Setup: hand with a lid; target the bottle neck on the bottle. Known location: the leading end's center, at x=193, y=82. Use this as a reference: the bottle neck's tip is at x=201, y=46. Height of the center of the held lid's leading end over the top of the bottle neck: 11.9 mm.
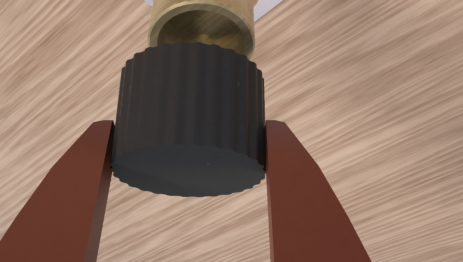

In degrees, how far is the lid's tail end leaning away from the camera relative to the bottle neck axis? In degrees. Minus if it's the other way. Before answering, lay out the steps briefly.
If it were straight, the lid would be seen about 45° from end-on
It's seen about 60° from end-on
Its tail end leans 60 - 45 = 15° away from the camera, so its leading end points towards the camera
Answer: 15
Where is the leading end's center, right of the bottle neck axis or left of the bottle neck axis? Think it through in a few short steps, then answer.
Leading end at x=193, y=82, bottle neck at x=201, y=46
Gap along the axis ≈ 11.9 mm
Pushed straight on, it lands at x=195, y=50
Its miss has a component of 6.1 px left
Scale that way ≈ 3.77 px/mm
Offset = 6.1 / 3.77 = 1.6 mm
Answer: left
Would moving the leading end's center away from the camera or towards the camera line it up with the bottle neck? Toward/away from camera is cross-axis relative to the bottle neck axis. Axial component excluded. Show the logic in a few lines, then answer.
Leading end at x=193, y=82, bottle neck at x=201, y=46
Gap along the axis ≈ 11.9 mm
Pushed straight on, it lands at x=195, y=50
Its miss has a component of 5.2 px away from the camera
Scale that way ≈ 2.85 px/mm
Offset = 5.2 / 2.85 = 1.8 mm
Answer: towards
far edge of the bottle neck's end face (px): x=199, y=82
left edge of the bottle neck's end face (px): x=149, y=42
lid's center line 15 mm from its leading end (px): x=190, y=136
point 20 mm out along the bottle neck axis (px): x=198, y=101
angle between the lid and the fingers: 15 degrees
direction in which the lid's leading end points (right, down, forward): [0.01, -0.91, 0.42]
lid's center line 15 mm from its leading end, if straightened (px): x=190, y=128
